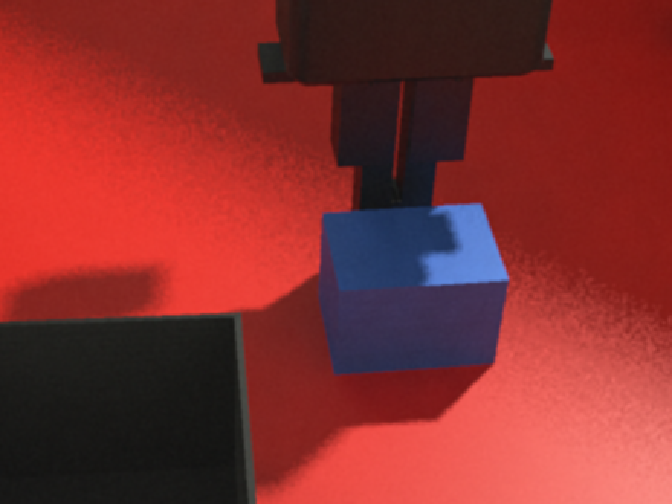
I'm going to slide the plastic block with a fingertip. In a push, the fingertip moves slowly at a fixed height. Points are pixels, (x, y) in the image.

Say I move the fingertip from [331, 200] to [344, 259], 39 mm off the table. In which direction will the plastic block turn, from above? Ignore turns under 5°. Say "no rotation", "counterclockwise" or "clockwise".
counterclockwise
